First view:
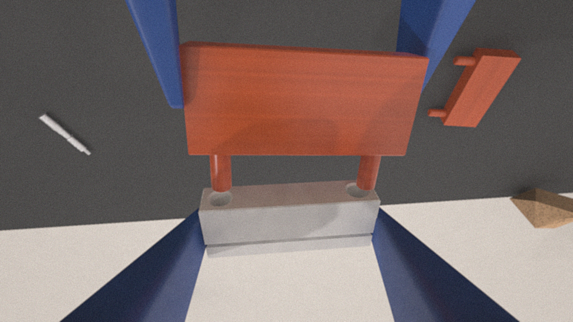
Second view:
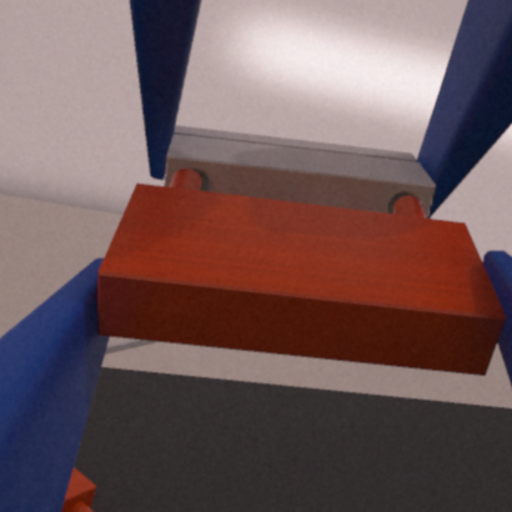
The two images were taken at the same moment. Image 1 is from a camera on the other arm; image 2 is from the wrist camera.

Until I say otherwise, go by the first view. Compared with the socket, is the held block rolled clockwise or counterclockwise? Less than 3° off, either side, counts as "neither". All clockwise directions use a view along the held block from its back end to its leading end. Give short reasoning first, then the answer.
Across its leading end, its midline runs from (212, 188) to (373, 186)
Matched to the socket, that would run from (212, 187) to (373, 187)
So it's rolled about 1° counterclockwise
Final answer: neither
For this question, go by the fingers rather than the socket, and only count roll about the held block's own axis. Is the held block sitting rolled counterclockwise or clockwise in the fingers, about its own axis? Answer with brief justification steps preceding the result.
Across its leading end, its midline runs from (212, 188) to (373, 186)
Square in the fingers, that would run from (211, 195) to (367, 180)
So it's rolled about 9° clockwise
Final answer: clockwise
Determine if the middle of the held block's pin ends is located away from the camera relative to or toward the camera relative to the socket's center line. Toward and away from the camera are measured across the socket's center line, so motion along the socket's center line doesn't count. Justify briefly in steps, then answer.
The first view: leading end at (295, 187), socket at (290, 193)
The second view: leading end at (298, 193), socket at (300, 197)
Let g be the gap along the axis, d the offset away from the first view's camera, and s the offset to the right in the first view
s ≈ 1.8 mm
In the first view it looks 2.1 mm out along the axis: 0.78 g + 0.63 d - 0.01 s = 2.1
In the second view it looks -1.0 mm out along the axis: 0.41 g + 0.81 d - 0.43 s = -1.0
Solving: g = 5.0 mm, d = -2.8 mm
Final answer: toward
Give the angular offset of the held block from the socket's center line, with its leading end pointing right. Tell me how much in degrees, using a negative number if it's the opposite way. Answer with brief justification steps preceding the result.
Leading end at (295, 187)
30 mm back along its center line: (302, 96)
If it were straight, that would be at (298, 100)
The difference has a component of 4.8 px right
At about 3.59 px/mm, that's 4.8 / 3.59 = 1.3 mm
Its back end leans asin(1.3 / 30) = 2° that way, so its leading end points left
Final answer: -2
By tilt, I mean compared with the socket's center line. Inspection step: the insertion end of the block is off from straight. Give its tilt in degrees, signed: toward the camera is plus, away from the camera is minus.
7°
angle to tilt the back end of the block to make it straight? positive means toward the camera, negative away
+7°
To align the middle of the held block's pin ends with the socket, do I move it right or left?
left
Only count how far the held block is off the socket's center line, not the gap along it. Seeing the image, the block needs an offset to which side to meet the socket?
The left
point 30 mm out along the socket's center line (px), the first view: (291, 113)
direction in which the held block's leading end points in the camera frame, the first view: [-0.06, 0.90, 0.44]
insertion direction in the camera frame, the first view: [-0.01, 0.84, 0.55]
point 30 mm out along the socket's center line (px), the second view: (316, 263)
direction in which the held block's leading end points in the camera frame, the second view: [-0.01, -0.44, 0.90]
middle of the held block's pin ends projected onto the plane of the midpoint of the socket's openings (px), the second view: (296, 184)
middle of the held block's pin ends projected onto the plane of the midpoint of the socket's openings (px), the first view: (295, 199)
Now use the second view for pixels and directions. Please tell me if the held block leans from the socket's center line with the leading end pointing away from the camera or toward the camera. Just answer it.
toward
